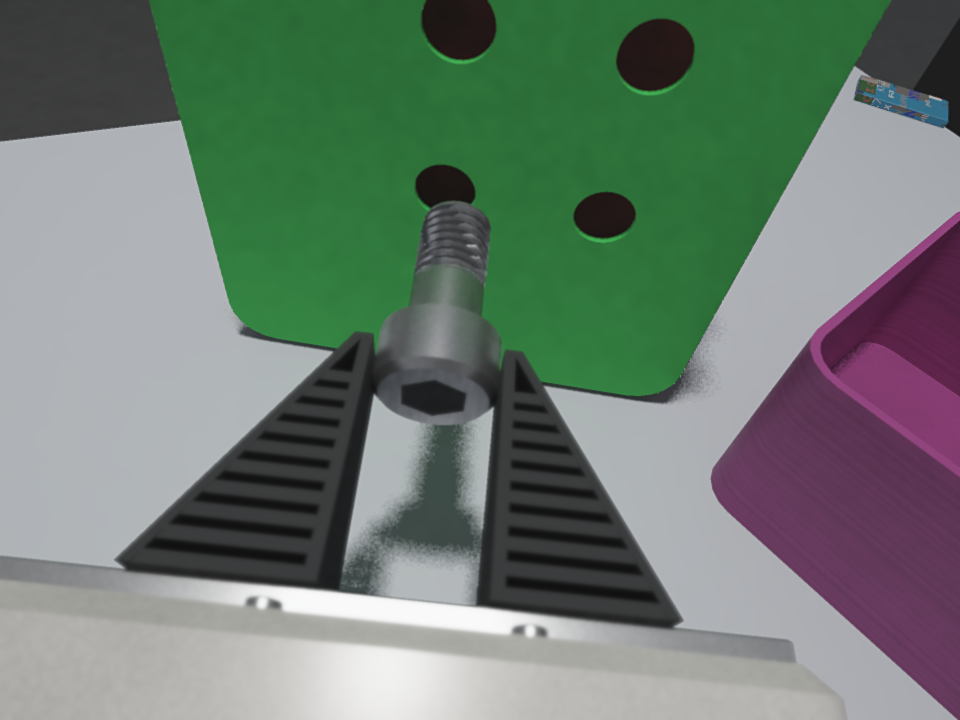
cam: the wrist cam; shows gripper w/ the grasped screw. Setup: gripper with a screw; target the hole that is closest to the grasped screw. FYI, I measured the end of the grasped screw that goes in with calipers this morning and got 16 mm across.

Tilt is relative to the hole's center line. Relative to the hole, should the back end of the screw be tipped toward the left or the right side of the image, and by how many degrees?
Toward the left side, 4 degrees

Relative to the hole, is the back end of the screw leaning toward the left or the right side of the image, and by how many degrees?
Toward the right side, 4 degrees

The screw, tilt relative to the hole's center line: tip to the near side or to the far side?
near side

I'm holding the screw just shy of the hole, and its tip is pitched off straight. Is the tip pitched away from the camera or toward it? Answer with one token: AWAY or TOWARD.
TOWARD

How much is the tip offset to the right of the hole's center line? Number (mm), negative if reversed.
+5

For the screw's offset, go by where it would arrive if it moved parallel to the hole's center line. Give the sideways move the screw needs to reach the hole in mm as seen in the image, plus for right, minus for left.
-5 mm

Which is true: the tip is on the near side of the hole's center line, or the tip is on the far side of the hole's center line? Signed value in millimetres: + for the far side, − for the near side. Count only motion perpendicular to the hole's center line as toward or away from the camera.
-9

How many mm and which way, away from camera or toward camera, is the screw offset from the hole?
9 mm toward the camera.

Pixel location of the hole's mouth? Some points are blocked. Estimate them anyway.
(444, 191)

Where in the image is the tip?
(457, 224)

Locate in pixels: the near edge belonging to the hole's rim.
(450, 165)

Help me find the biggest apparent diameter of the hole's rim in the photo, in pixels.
62 px

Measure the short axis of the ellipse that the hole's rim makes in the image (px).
51 px

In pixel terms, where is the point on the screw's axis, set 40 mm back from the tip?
(437, 370)

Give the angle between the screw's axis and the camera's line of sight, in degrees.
46°

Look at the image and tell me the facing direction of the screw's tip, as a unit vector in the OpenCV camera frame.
[0.08, -0.83, 0.54]

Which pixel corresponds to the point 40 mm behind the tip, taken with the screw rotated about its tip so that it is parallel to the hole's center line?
(427, 354)

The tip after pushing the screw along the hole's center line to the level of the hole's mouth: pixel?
(470, 167)
